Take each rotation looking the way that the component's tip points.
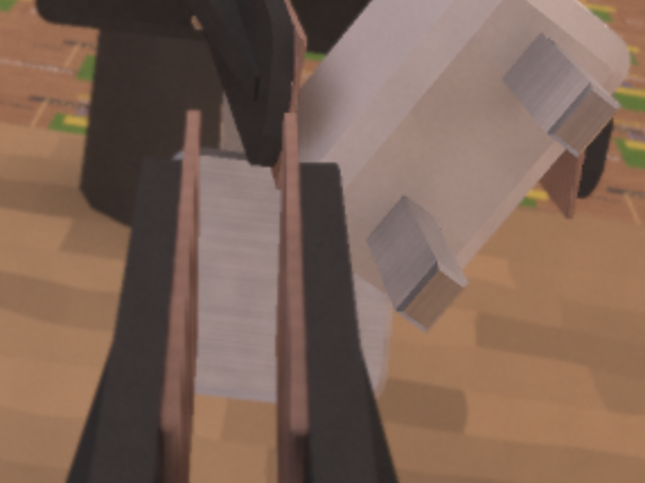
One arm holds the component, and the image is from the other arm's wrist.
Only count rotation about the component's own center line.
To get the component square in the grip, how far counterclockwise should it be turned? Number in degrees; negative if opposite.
-30.5
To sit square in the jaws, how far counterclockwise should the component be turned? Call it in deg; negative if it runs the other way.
-30.5
